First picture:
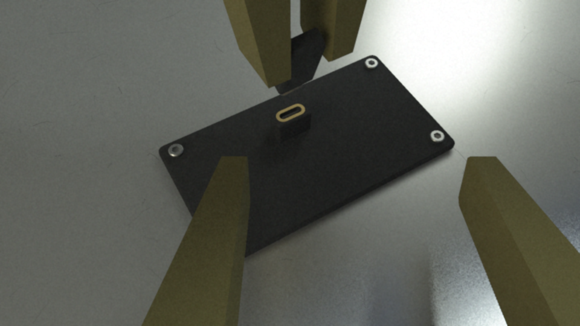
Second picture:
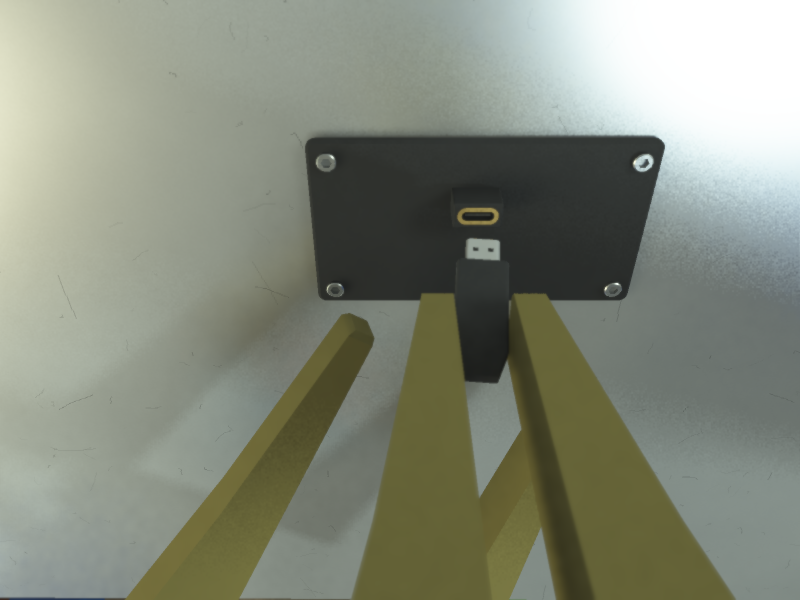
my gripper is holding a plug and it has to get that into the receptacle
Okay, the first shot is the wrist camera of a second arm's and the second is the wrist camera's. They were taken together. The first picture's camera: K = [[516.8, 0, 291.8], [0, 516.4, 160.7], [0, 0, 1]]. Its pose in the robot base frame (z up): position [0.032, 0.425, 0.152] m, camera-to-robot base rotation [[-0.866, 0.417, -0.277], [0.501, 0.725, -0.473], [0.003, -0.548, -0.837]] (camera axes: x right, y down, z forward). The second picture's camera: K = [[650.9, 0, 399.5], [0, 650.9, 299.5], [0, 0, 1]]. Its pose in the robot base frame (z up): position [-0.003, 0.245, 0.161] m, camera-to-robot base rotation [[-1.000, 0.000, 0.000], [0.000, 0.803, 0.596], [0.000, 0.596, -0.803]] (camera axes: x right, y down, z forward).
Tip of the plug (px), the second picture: [483, 241]
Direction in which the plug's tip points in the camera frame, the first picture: [-0.11, 0.21, 0.97]

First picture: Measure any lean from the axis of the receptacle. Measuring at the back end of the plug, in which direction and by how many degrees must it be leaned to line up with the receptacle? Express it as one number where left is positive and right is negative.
+6°

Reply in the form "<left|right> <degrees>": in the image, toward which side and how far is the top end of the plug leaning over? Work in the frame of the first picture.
right 6
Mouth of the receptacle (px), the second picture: [478, 216]
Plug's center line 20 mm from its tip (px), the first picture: [297, 64]

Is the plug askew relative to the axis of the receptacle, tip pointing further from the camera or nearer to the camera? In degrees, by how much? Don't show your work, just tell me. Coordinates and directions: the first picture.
21 deg further

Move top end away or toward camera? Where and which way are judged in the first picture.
away
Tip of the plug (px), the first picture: [290, 88]
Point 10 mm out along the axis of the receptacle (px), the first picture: [290, 93]
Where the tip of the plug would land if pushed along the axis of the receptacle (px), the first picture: [290, 112]
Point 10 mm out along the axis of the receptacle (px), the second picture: [481, 236]
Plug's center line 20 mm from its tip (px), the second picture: [481, 311]
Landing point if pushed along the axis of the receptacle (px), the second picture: [478, 216]

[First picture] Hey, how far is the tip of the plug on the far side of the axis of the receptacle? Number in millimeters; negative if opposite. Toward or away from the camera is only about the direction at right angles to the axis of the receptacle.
0.0
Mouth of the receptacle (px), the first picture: [290, 112]
